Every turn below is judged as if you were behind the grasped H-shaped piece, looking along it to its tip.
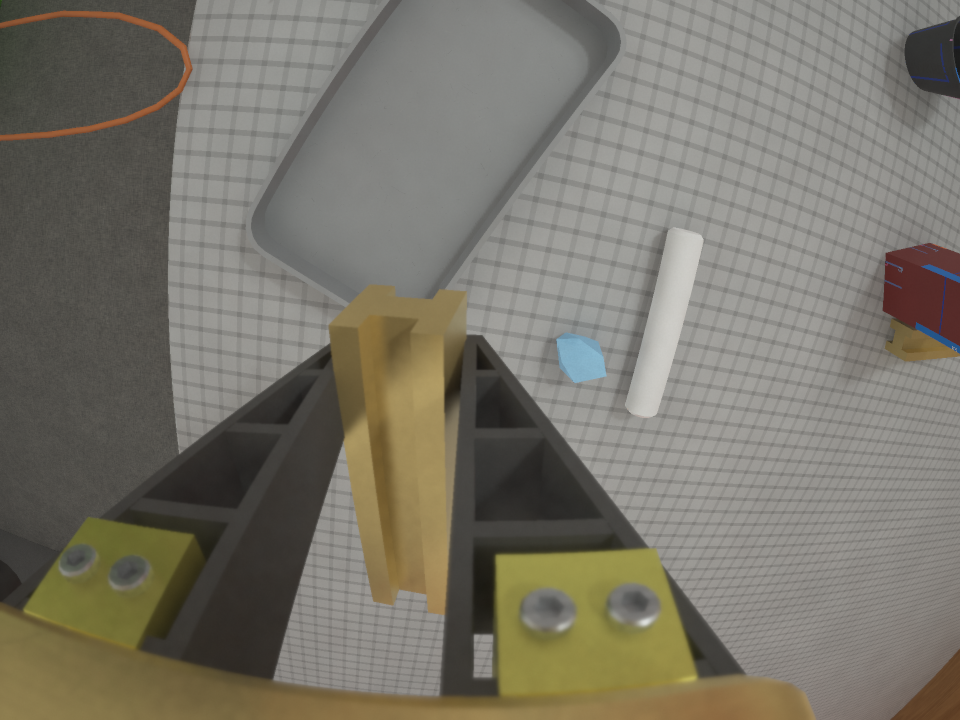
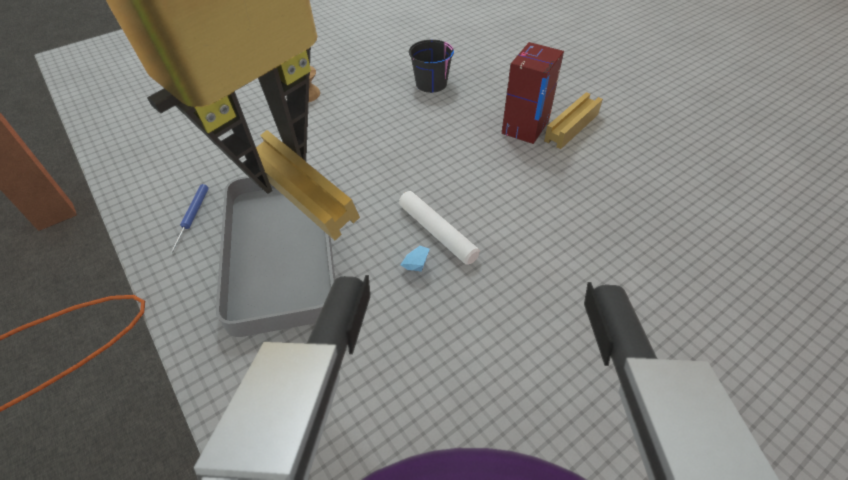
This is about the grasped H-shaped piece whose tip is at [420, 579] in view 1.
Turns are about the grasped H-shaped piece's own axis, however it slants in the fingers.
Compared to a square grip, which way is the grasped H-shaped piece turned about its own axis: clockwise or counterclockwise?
Clockwise

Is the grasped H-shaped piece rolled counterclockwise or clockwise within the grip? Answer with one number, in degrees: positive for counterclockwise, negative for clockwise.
-9

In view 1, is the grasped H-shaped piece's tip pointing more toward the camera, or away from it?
Away
